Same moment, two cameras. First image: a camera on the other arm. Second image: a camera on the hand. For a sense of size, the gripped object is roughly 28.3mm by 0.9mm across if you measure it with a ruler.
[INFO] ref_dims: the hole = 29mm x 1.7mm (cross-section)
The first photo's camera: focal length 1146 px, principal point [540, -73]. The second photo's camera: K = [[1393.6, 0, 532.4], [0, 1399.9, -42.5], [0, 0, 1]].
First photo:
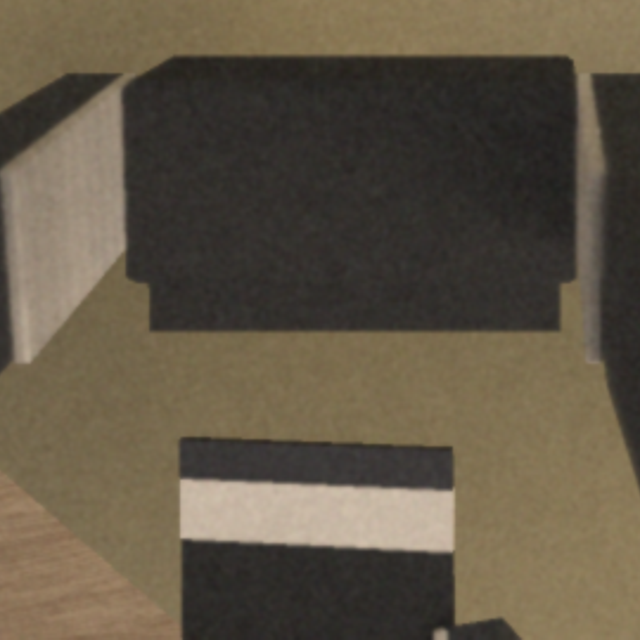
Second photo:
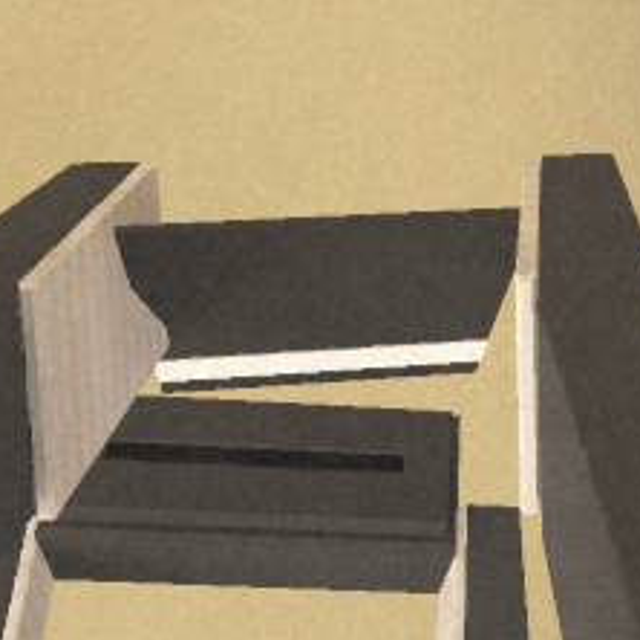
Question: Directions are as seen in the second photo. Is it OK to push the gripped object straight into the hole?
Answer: Not yet. Tilt the gripped object's rear end 5° to the far side, pivoting on its leading end. Roll it 7° clockwise, as seen from its rear end. Move the gripped object 5.7 mm left and 2.4 mm to the near side. Then guide it straight in.
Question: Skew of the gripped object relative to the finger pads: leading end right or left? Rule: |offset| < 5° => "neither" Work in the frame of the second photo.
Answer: left
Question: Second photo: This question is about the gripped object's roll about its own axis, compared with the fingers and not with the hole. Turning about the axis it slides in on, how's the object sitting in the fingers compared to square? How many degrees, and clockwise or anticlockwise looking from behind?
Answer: 6 degrees anticlockwise
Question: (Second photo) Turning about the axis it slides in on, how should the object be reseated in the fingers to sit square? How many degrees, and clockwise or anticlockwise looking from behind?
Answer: 6 degrees clockwise
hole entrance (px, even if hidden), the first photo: [364, 308]
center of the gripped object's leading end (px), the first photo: [314, 443]
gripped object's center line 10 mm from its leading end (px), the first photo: [315, 542]
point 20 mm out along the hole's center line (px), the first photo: [366, 504]
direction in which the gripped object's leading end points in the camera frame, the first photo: [-0.01, -1.00, 0.01]
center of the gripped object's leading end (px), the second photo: [322, 378]
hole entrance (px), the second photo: [257, 456]
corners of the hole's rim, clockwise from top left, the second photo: [107, 440], [404, 454], [403, 471], [104, 457]
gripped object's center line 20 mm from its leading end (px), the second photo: [326, 310]
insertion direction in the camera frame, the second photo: [-0.16, 0.59, 0.79]
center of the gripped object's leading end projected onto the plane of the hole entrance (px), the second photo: [316, 431]
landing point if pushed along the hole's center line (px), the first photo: [312, 297]
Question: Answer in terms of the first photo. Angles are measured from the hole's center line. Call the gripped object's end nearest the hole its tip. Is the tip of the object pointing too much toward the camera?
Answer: No
